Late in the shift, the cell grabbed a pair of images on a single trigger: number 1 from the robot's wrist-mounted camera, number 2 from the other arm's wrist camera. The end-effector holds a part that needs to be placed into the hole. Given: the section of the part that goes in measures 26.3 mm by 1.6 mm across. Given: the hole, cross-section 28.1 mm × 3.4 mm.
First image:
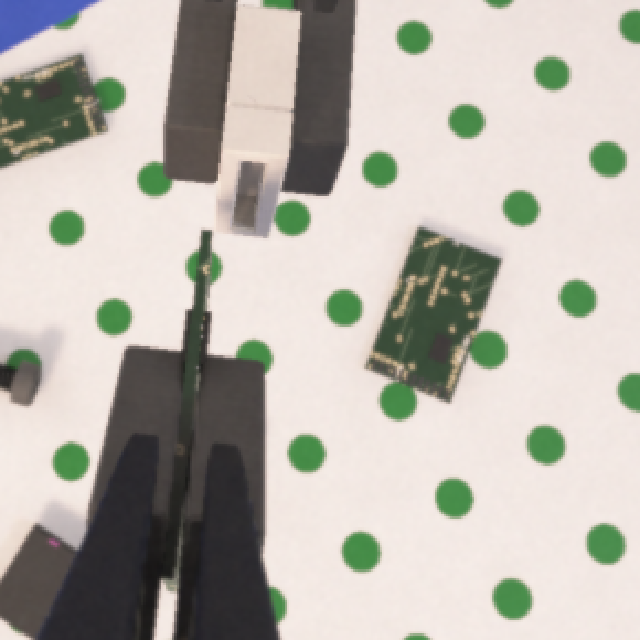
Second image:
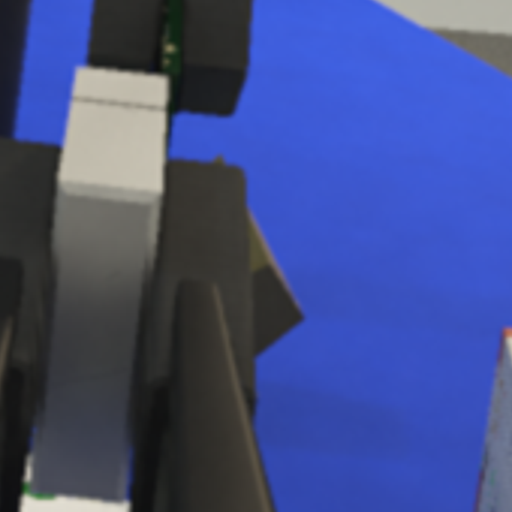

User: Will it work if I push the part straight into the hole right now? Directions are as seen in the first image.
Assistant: Not yet. Move the part 5.2 mm right. Then guide it straight in.
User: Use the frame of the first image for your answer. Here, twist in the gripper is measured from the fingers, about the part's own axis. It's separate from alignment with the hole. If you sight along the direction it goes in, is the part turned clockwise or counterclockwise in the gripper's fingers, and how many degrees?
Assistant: Counterclockwise, 1.5 degrees
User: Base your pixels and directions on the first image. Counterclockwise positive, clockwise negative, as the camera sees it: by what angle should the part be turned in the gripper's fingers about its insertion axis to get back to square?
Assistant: -1.5°
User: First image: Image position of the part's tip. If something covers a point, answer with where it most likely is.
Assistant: (206, 258)
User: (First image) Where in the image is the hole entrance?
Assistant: (247, 199)
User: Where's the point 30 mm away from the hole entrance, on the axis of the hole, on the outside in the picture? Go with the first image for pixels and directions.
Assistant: (228, 398)
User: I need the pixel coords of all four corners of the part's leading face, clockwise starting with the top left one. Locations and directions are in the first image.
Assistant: (201, 228), (212, 229), (210, 285), (200, 284)
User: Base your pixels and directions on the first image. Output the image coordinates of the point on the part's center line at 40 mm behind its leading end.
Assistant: (174, 543)
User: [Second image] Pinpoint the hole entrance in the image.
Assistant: (106, 214)
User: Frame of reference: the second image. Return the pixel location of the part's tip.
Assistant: (157, 177)
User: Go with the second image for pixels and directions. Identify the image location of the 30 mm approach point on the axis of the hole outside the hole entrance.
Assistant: (120, 86)
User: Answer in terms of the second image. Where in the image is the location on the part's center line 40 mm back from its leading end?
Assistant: (165, 27)
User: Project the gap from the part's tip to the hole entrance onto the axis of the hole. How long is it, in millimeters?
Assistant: 9.9 mm
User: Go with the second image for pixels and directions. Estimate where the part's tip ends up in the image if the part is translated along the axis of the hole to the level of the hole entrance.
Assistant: (155, 224)
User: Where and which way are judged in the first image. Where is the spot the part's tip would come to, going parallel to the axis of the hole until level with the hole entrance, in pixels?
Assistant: (213, 196)
